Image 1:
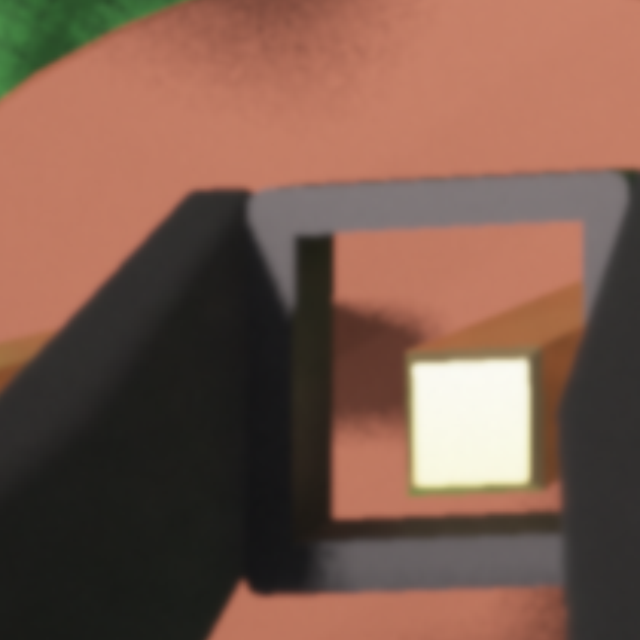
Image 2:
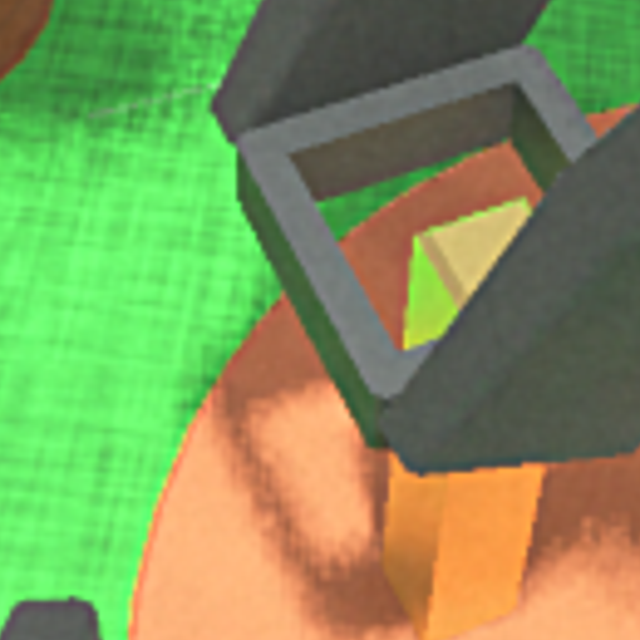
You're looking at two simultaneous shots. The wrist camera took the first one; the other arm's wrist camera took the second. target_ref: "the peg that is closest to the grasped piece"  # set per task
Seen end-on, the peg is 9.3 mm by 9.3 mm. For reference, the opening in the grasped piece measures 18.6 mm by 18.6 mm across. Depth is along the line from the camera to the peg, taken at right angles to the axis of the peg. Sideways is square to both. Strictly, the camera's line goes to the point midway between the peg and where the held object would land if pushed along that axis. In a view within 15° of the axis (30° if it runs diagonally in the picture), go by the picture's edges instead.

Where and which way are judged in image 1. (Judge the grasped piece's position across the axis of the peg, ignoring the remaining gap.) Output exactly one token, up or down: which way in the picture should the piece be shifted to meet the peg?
down

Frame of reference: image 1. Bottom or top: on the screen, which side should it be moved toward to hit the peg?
bottom

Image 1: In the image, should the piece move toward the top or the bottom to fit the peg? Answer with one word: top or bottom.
bottom
